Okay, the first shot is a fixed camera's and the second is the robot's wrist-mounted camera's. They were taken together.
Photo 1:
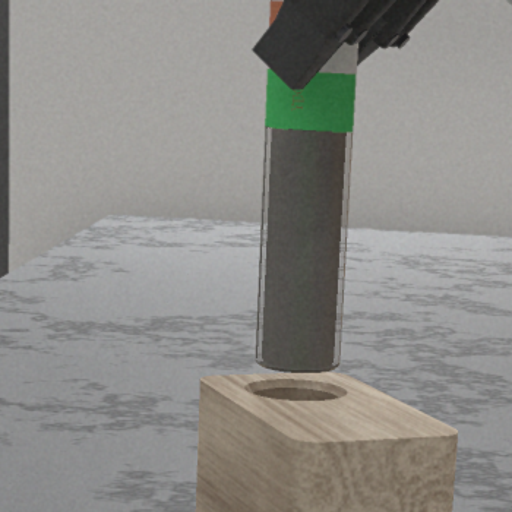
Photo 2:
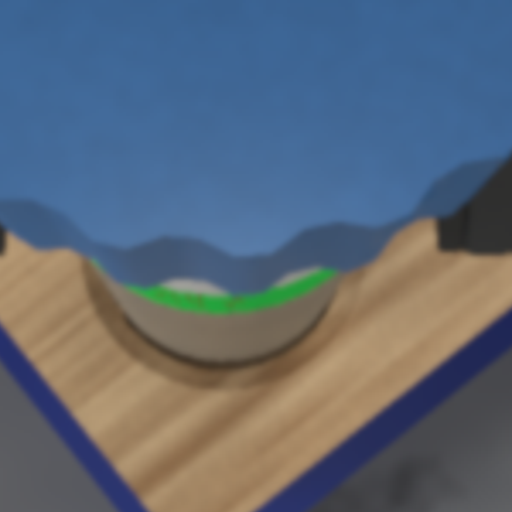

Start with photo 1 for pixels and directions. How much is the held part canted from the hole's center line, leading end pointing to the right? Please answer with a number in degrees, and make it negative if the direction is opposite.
0
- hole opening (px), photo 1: (296, 389)
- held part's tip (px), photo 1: (297, 365)
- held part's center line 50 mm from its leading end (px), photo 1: (306, 176)
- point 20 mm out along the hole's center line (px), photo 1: (299, 316)
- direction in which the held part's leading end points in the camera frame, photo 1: [-0.06, 0.97, 0.24]
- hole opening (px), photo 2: (223, 247)
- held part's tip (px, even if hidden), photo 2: (223, 239)
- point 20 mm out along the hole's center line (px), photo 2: (223, 223)
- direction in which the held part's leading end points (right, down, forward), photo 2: [0.02, 0.06, 1.00]
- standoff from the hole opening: 6.6 mm
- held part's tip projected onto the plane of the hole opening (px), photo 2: (223, 247)
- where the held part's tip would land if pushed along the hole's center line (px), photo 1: (296, 389)
